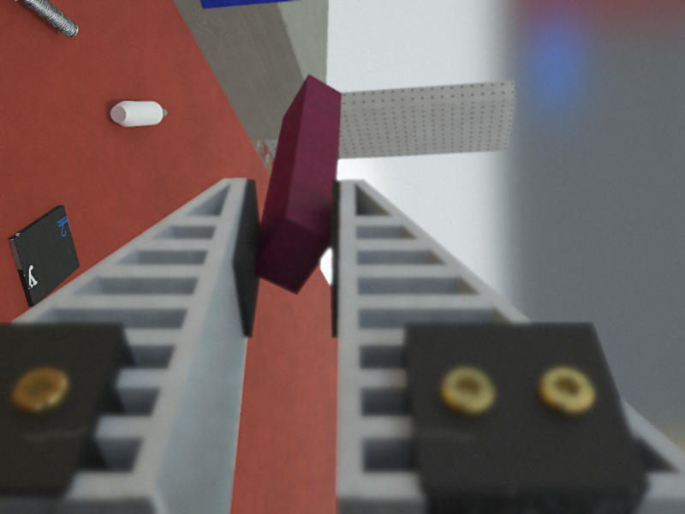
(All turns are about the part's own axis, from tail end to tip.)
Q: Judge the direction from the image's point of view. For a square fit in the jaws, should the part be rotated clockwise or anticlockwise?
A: anticlockwise

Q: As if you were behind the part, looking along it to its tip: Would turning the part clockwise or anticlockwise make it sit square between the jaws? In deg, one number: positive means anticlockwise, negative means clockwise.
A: 31

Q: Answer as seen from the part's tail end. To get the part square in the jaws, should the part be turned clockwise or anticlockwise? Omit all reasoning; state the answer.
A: anticlockwise

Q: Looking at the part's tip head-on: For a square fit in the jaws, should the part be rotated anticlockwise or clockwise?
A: clockwise
